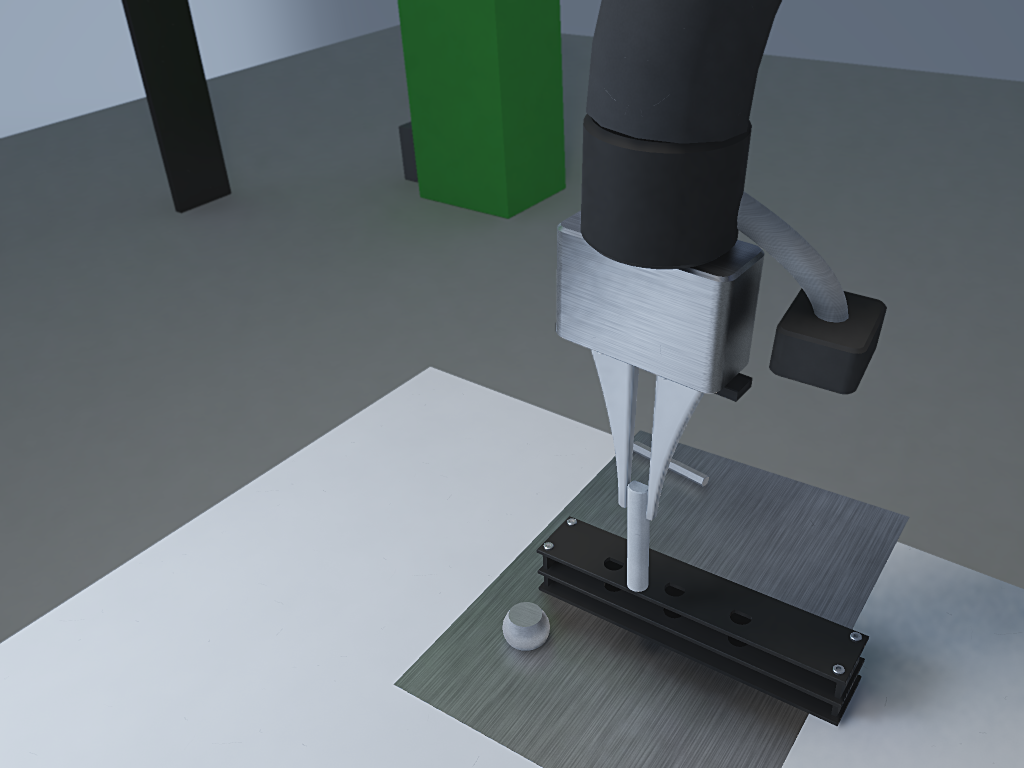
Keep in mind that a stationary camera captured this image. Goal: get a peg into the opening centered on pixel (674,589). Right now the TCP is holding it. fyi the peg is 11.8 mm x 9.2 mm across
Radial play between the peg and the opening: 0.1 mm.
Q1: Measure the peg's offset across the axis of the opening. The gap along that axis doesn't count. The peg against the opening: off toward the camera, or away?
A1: toward the camera
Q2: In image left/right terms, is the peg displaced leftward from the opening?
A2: Yes
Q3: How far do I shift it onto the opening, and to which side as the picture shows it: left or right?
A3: 21.0 mm to the right
